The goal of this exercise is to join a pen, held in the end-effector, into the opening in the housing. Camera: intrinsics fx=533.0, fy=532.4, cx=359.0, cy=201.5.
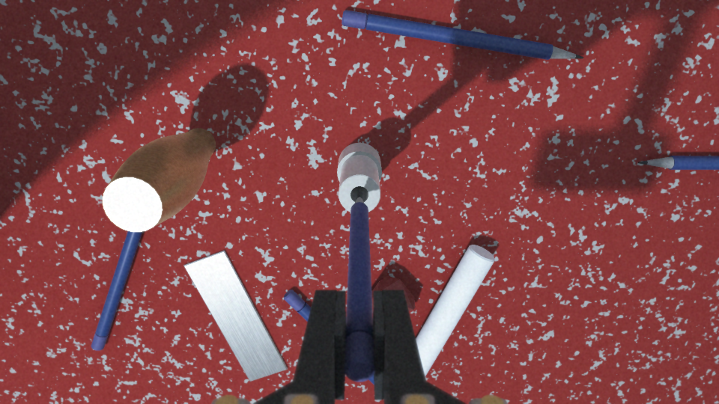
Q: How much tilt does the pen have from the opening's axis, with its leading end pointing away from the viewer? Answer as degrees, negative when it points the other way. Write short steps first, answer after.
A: If it were straight, the pen would be seen about 20° from end-on
It's seen about 20° from end-on
Its back end leans 20 - 20 = 0°
Answer: 0
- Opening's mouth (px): [359, 194]
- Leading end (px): [359, 196]
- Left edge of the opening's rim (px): [350, 194]
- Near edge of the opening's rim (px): [359, 186]
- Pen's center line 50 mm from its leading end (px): [359, 239]
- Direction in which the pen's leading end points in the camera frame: [0.00, -0.36, 0.93]
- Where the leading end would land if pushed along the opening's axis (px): [359, 194]
